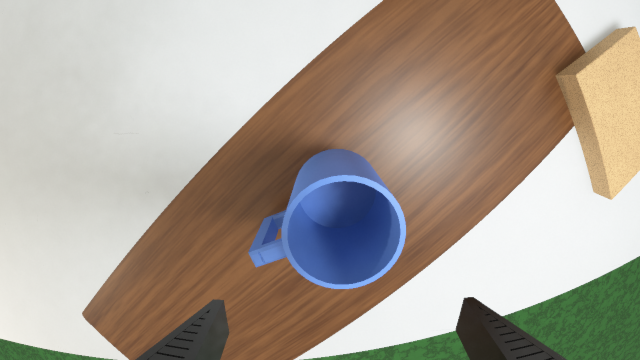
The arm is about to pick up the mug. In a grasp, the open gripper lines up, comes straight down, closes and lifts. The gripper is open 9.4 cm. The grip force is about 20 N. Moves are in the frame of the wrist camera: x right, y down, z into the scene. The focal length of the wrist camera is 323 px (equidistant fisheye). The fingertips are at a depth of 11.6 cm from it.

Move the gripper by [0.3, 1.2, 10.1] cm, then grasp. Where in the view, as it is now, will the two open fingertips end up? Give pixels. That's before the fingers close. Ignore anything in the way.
[271, 275] and [404, 274]

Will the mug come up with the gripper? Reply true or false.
false

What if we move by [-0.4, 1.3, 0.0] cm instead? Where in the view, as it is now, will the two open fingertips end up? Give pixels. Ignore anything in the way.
[219, 342] and [446, 341]

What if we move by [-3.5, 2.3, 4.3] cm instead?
[190, 317] and [360, 325]

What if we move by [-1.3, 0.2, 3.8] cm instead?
[222, 289] and [405, 292]

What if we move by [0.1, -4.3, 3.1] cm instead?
[243, 204] and [442, 205]
